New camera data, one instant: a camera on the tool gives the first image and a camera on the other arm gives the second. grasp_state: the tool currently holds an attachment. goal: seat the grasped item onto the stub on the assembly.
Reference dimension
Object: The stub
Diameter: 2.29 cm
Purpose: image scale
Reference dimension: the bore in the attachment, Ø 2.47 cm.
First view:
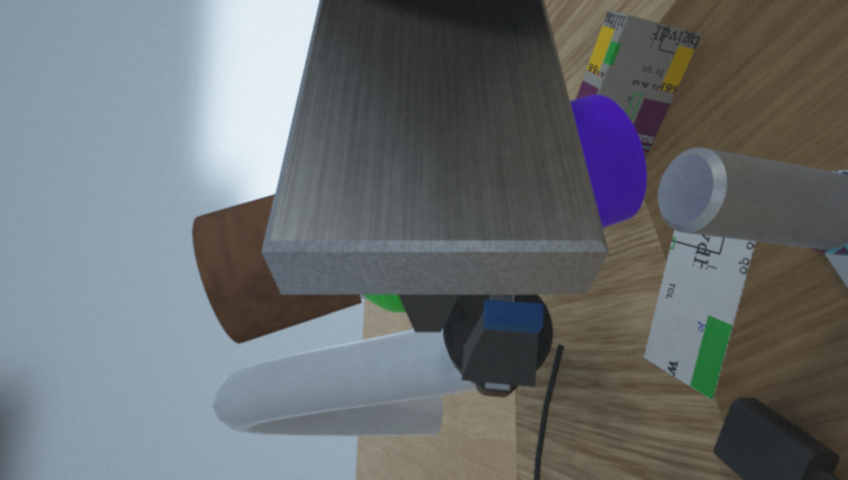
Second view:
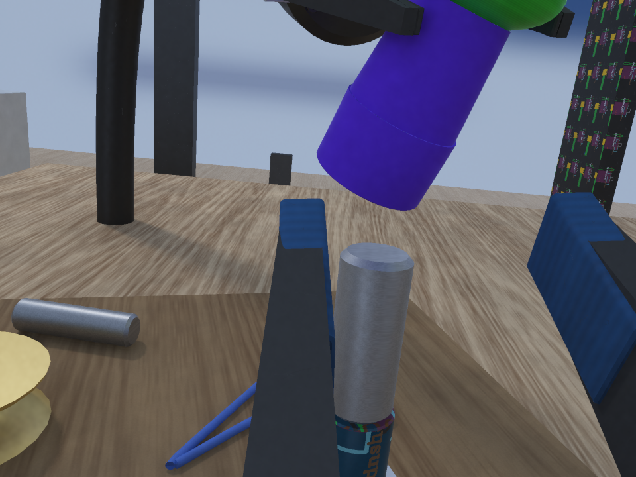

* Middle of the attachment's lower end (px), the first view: [605, 159]
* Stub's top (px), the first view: [683, 189]
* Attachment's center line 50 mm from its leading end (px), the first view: [423, 216]
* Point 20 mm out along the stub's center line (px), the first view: [620, 179]
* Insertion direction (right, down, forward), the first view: [0.95, 0.09, 0.29]
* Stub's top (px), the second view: [377, 252]
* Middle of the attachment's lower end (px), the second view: [367, 177]
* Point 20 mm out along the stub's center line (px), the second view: [385, 188]
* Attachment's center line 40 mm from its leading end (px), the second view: [440, 47]
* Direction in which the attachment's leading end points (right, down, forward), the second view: [-0.42, 0.78, 0.47]
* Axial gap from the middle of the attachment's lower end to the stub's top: 23.1 mm
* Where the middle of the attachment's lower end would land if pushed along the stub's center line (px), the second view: [359, 251]
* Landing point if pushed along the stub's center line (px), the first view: [677, 170]
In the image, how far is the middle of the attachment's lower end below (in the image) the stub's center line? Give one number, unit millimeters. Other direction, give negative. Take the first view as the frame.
-4.6
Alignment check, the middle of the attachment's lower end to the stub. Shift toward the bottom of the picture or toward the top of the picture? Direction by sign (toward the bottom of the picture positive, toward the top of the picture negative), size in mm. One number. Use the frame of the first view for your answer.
4.6
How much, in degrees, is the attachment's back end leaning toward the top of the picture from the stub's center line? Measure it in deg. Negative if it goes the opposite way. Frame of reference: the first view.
-24.1
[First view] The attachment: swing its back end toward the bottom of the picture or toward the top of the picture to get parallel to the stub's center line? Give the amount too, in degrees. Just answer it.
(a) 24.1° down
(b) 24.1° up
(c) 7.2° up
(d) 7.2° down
b
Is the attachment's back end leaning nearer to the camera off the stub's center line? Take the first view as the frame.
No
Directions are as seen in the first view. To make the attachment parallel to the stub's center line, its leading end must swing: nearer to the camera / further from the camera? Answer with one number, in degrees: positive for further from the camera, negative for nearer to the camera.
2.3
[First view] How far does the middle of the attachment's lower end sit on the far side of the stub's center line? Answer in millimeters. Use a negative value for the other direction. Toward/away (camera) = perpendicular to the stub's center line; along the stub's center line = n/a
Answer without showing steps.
3.9
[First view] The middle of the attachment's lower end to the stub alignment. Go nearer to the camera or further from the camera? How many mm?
Nearer, 3.9 mm
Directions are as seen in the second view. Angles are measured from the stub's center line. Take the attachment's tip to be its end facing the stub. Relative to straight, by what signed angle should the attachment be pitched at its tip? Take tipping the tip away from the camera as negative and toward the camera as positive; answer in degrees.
+11.2°
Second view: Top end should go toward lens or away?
away
